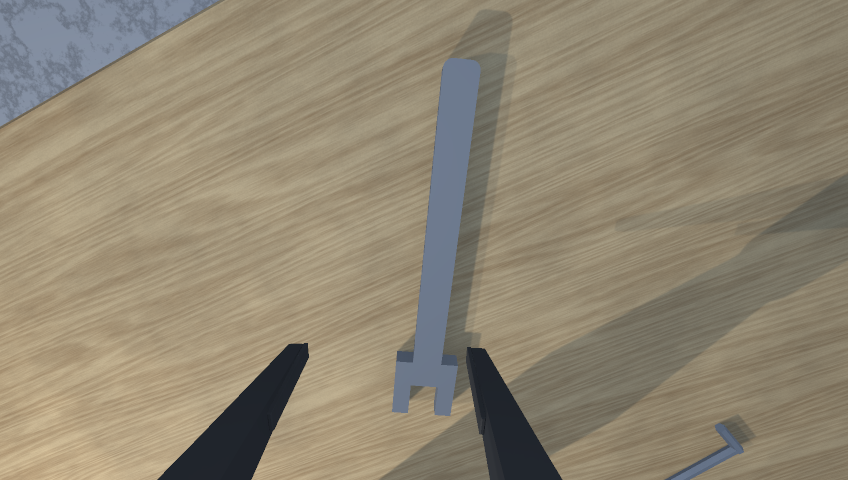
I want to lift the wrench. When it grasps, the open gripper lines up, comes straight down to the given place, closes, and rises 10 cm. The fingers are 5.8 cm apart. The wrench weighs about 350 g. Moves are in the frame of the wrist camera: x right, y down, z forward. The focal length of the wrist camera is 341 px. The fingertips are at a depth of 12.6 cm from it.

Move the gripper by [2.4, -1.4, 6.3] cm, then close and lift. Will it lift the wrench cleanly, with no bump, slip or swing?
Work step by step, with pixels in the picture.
Open fingertips: [390, 287] and [495, 290]
Their height above the table: 1.7 cm
Way in: clear.
Between the pads: nothing. They close 0.7 cm short of it.
Answer: No.
